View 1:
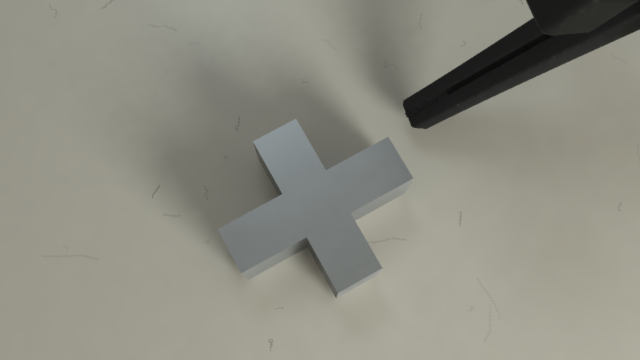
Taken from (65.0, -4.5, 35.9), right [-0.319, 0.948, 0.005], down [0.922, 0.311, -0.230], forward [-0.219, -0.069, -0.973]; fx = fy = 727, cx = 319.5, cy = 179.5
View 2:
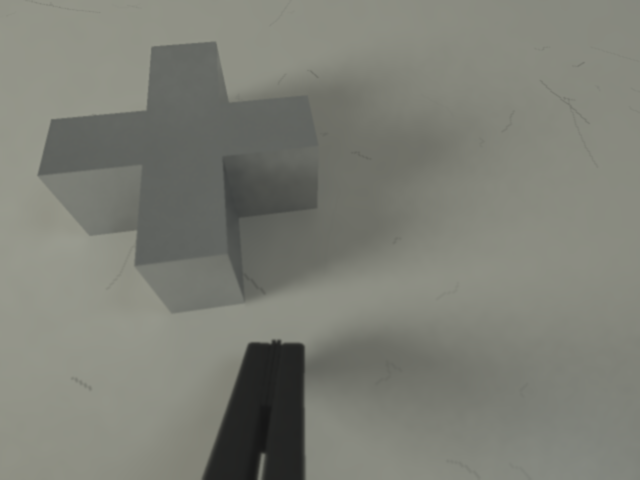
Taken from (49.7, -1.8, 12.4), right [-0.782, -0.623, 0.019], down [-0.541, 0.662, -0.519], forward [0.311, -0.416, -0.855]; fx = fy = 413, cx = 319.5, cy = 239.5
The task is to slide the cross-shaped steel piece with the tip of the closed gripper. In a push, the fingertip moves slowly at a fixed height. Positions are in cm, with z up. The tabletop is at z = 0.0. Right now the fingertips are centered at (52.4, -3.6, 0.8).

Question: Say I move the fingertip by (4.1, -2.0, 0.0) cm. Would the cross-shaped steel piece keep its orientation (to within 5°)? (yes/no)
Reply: yes

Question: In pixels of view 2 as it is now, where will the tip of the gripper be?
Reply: (224, 234)

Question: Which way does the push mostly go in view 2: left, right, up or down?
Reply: up

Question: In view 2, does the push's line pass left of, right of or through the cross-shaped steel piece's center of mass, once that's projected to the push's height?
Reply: Through it

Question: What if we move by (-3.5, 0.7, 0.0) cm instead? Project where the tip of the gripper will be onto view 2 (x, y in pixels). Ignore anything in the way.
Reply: (364, 474)
